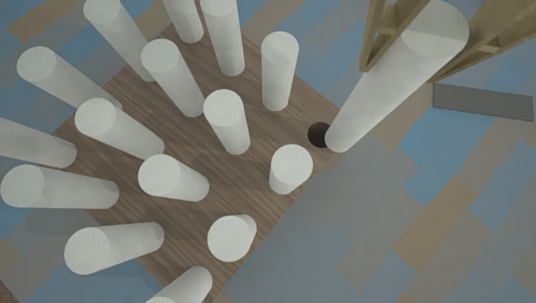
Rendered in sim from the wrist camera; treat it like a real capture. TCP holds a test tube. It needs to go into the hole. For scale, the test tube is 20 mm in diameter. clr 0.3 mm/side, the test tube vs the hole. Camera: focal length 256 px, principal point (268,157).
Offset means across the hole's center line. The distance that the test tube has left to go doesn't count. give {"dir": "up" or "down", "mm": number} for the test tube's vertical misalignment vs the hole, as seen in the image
{"dir": "down", "mm": 5}

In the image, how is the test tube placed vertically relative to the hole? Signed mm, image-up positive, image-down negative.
-5 mm

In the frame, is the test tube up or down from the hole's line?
It's down from the line in the frame.

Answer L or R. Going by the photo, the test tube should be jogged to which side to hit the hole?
L

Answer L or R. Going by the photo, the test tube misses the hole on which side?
R

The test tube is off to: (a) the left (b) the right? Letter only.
b

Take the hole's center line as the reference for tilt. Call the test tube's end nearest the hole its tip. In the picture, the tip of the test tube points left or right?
right

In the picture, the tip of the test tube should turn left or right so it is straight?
left
